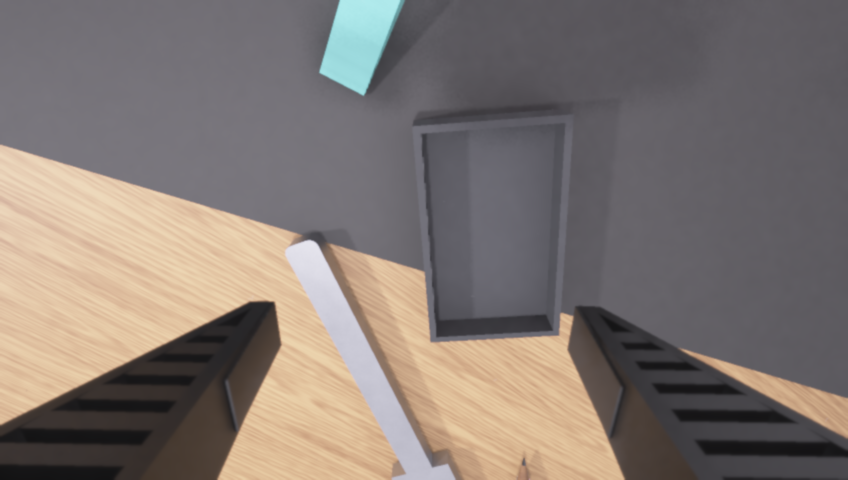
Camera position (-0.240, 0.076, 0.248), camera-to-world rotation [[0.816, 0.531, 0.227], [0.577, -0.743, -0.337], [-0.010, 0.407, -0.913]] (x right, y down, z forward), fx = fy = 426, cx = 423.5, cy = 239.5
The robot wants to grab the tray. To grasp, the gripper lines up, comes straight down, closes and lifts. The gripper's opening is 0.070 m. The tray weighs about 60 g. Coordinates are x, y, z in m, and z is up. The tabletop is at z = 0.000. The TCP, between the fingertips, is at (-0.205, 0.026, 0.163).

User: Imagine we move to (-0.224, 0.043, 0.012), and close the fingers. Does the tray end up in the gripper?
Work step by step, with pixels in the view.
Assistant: Open fingertips: (352, 122) and (482, 124)
Their height above the table: 0.012 m
Way in: a finger hits the tray at (486, 120).
Answer: No.

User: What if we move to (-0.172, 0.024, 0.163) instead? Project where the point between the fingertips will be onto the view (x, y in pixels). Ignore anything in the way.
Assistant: (524, 393)

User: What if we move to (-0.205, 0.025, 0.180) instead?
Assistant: (422, 376)

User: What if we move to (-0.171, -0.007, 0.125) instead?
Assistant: (451, 370)

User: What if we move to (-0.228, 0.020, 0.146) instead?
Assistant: (343, 262)

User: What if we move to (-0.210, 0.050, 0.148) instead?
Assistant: (467, 216)

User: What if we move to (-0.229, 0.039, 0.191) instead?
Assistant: (349, 300)

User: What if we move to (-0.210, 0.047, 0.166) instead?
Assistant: (463, 256)

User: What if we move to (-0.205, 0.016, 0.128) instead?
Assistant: (407, 283)
